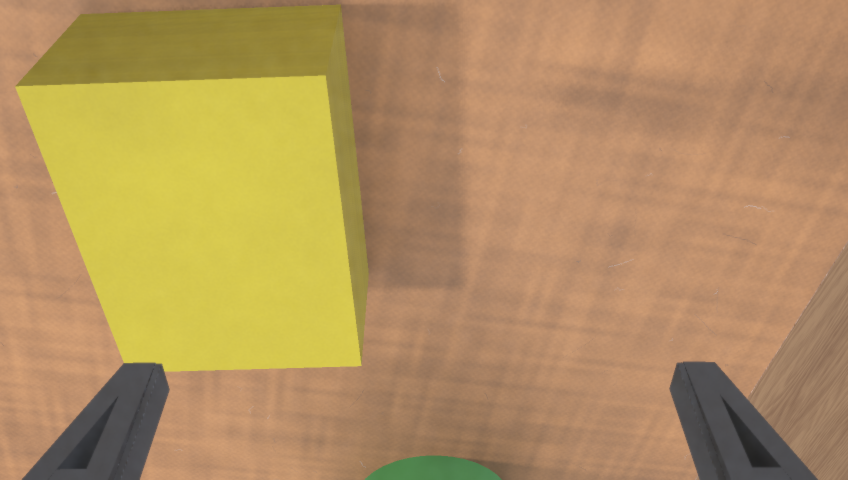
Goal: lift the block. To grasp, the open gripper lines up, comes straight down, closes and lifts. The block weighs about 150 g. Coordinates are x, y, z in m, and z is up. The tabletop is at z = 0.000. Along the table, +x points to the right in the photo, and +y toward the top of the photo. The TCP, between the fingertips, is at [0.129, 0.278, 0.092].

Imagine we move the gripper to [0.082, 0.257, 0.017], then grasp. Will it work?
Yes

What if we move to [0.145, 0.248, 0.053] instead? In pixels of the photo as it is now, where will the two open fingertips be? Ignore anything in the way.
[318, 332] and [670, 331]
